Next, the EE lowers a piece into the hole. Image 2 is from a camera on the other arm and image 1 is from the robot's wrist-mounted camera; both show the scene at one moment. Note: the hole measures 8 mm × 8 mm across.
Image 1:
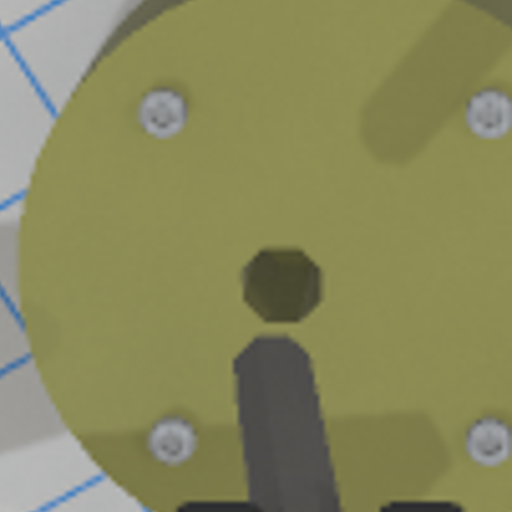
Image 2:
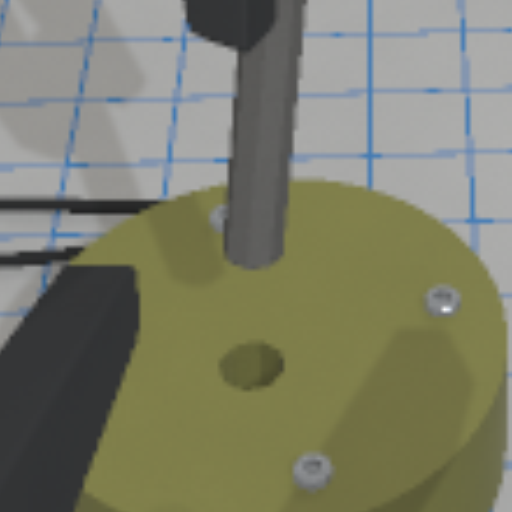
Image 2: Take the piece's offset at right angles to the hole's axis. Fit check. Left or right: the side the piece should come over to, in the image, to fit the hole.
Left

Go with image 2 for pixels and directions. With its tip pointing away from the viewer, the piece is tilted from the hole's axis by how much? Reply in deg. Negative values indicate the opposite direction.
-6
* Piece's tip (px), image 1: (271, 368)
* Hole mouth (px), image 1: (281, 285)
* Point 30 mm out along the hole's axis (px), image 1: (253, 406)
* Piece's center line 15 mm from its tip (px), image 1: (284, 443)
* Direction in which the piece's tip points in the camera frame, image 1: [-0.14, -0.27, 0.95]
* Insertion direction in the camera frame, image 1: [0.01, -0.23, 0.97]
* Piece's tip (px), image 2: (252, 253)
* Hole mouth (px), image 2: (251, 365)
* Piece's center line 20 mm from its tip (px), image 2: (264, 115)
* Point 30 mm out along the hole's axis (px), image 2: (237, 187)
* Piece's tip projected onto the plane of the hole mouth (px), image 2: (260, 365)
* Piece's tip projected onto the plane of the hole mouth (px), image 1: (288, 294)
